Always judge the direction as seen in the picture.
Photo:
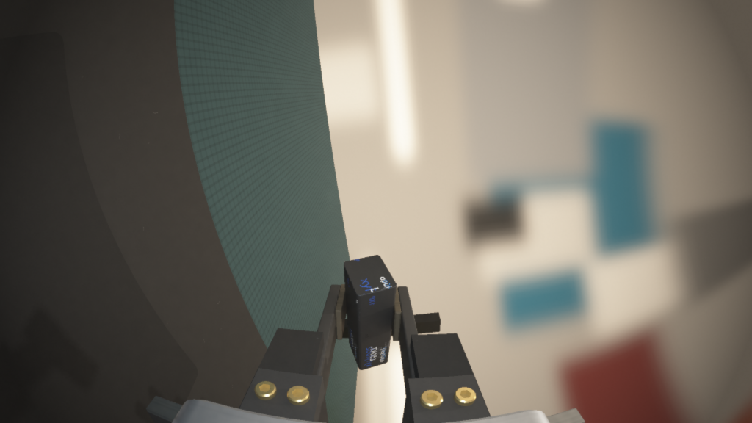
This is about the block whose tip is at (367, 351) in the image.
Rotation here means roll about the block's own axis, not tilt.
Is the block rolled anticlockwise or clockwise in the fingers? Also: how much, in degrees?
Anticlockwise, 21°
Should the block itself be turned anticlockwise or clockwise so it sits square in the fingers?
Clockwise
